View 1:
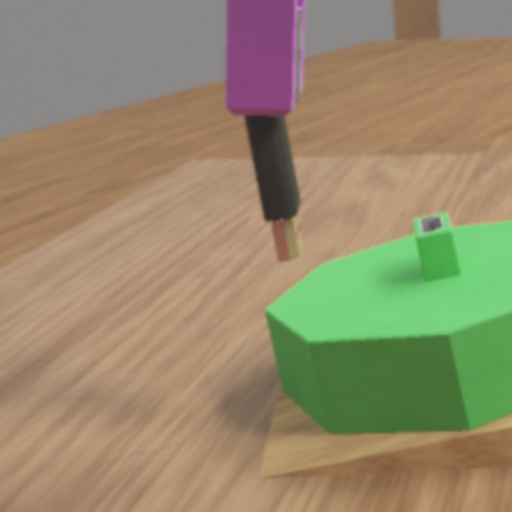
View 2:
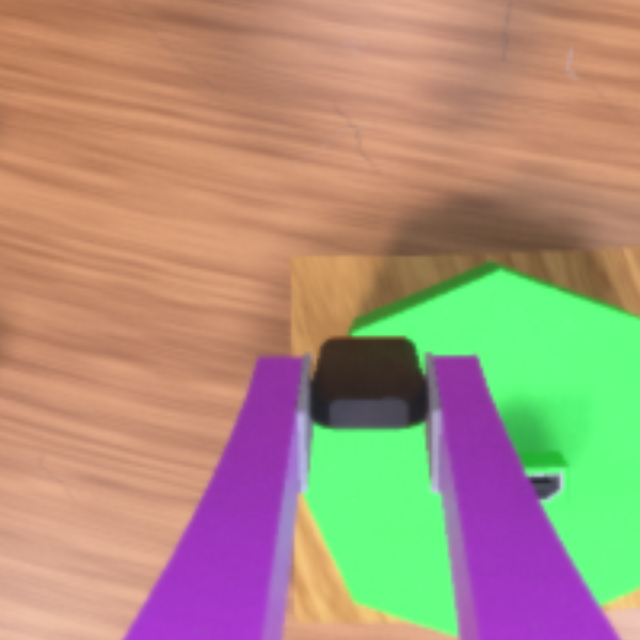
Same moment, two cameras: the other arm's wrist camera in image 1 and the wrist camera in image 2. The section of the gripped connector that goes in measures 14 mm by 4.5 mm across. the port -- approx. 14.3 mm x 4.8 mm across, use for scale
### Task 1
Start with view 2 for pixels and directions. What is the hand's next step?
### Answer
Move the gripped connector 30.2 mm right and 30.9 mm down in the image. Then slide it straight in.
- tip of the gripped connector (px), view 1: (291, 252)
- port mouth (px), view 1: (431, 224)
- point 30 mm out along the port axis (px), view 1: (404, 104)
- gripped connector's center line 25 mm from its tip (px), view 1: (269, 140)
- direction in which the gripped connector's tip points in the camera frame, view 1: [0.19, 0.98, 0.02]
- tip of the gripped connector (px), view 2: (368, 347)
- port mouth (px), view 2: (523, 488)
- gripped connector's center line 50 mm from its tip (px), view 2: (368, 413)
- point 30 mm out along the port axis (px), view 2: (546, 536)
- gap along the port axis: 7.6 mm
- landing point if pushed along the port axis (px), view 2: (368, 341)
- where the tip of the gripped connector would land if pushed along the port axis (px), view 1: (298, 286)
